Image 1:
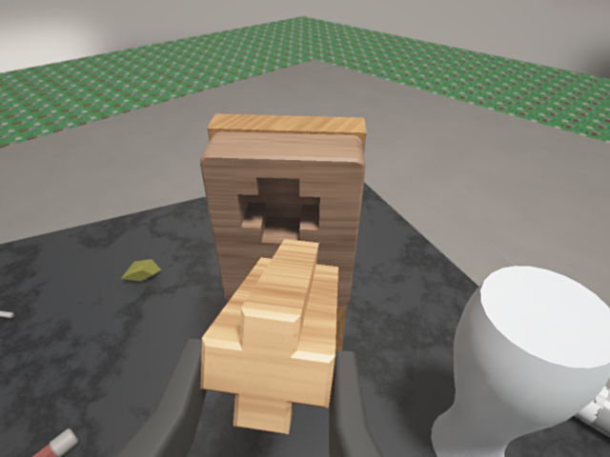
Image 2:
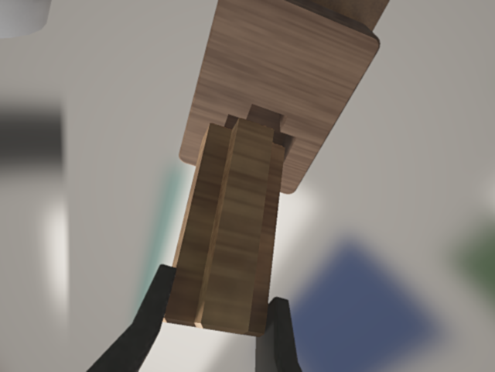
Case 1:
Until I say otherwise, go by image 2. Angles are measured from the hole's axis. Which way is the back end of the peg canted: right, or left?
It's canted left.

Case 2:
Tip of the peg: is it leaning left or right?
Right.

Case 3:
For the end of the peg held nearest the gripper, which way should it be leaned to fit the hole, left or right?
right

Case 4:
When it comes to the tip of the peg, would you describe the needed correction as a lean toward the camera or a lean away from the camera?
Away

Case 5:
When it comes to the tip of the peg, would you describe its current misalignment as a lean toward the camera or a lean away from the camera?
Toward

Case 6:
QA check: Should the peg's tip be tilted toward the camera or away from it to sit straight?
The tip should be tilted 26° away from the camera.

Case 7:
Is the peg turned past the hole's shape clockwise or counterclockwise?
clockwise

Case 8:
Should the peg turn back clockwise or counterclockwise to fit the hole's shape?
counterclockwise

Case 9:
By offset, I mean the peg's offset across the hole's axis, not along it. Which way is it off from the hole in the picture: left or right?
Left

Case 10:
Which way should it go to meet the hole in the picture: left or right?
Right

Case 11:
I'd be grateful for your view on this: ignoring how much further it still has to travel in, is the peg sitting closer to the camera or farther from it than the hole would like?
closer
